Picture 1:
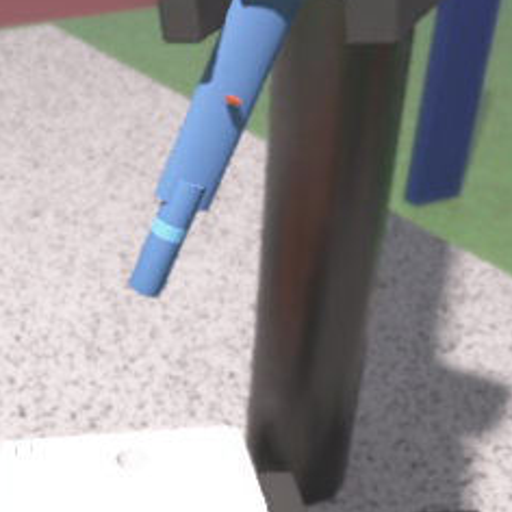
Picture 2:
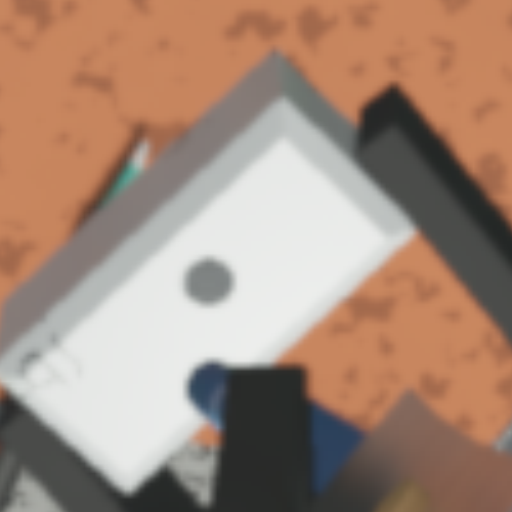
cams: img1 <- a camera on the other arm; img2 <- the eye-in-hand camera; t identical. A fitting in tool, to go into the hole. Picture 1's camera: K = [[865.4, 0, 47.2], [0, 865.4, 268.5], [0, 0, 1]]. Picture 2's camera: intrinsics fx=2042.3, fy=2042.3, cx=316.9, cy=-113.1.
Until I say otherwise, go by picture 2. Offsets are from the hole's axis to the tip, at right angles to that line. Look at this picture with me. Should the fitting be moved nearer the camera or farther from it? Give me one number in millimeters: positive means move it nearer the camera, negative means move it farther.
-2.9 mm
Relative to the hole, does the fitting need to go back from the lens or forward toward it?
Back from the lens, 2.9 mm.
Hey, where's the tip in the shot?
(211, 386)
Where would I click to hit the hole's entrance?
(208, 282)
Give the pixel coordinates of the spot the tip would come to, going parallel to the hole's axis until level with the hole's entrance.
(206, 250)
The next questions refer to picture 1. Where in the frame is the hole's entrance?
(132, 458)
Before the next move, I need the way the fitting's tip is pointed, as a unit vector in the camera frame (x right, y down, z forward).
[-0.31, 0.85, 0.43]
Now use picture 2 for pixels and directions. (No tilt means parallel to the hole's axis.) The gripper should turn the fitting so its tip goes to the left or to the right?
So the tip goes to the right.
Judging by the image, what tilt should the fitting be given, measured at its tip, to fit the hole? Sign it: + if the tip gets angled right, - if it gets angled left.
14.7°
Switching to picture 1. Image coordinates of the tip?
(144, 288)
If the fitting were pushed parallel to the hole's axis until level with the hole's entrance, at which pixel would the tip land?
(144, 446)
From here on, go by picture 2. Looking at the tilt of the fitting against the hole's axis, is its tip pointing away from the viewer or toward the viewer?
Away
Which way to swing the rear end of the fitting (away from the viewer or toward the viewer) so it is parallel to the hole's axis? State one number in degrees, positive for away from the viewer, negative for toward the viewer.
15.5
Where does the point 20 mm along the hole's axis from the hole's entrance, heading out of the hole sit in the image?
(212, 391)
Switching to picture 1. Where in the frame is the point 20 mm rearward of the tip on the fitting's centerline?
(208, 138)
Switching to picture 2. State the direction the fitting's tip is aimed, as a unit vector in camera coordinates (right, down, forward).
[-0.31, 0.04, 0.95]
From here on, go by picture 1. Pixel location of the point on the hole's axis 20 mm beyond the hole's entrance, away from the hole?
(131, 332)
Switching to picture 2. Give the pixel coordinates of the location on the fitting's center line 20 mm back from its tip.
(290, 445)
